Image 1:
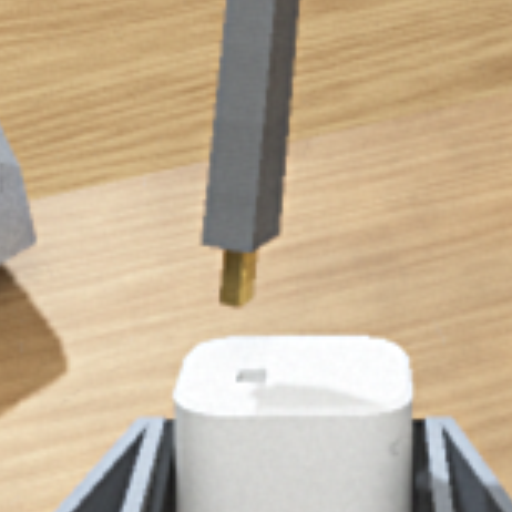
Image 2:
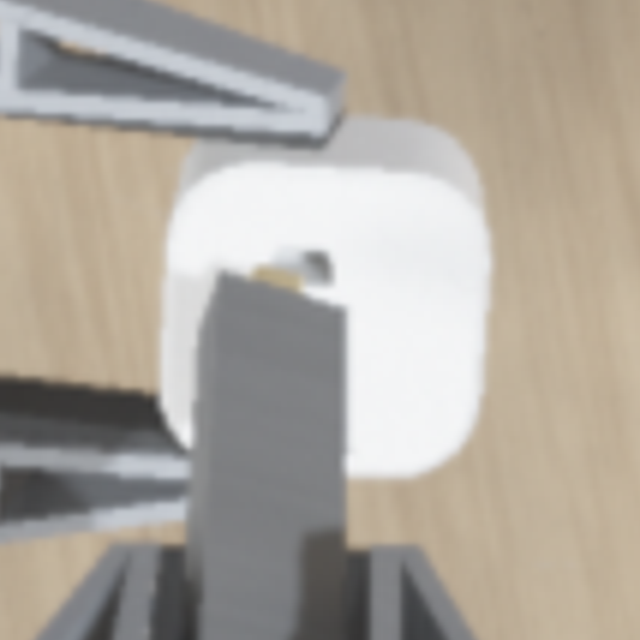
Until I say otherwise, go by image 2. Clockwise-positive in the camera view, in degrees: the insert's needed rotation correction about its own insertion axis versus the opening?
-14°
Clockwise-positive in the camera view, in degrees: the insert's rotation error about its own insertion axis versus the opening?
14°
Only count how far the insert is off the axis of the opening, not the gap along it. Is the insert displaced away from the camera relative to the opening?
No
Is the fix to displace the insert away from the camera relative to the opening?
Yes
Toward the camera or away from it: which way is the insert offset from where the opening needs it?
Toward
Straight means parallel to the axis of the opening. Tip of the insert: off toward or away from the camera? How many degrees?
Toward, 6°
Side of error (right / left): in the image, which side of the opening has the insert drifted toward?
Left
